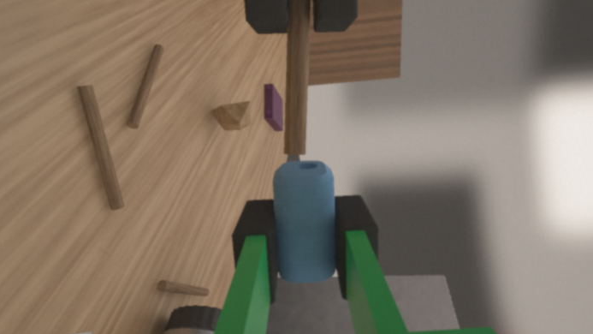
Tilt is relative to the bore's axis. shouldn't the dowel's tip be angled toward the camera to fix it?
no

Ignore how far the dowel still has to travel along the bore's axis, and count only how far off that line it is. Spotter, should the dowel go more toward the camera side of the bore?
No

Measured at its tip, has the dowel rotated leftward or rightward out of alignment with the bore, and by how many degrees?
Leftward, 4°

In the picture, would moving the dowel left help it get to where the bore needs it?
No
